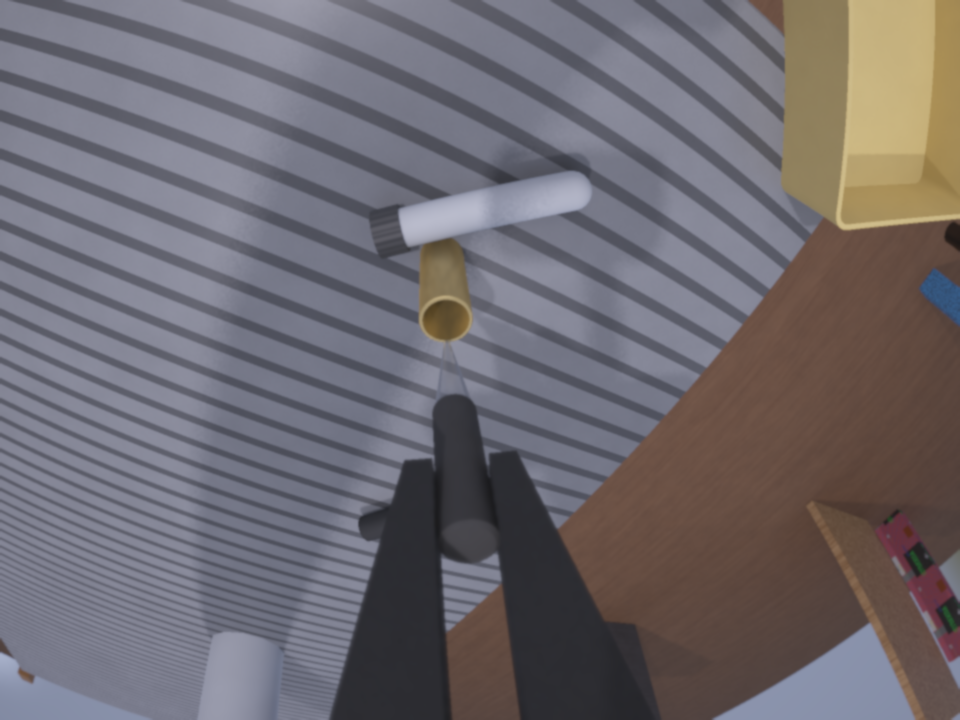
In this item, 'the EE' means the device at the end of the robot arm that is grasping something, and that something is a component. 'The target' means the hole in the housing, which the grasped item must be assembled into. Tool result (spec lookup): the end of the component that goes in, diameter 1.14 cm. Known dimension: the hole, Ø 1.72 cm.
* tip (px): [447, 343]
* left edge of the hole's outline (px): [422, 322]
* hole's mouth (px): [446, 320]
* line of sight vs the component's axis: 23°

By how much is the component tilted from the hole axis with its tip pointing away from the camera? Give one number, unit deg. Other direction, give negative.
11

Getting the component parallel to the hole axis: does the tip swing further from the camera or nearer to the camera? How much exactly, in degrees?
11° nearer
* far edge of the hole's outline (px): [447, 340]

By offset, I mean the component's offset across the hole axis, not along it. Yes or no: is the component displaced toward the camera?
No

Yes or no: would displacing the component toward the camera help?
Yes
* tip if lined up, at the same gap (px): [446, 322]
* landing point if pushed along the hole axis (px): [446, 341]
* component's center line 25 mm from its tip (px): [450, 373]
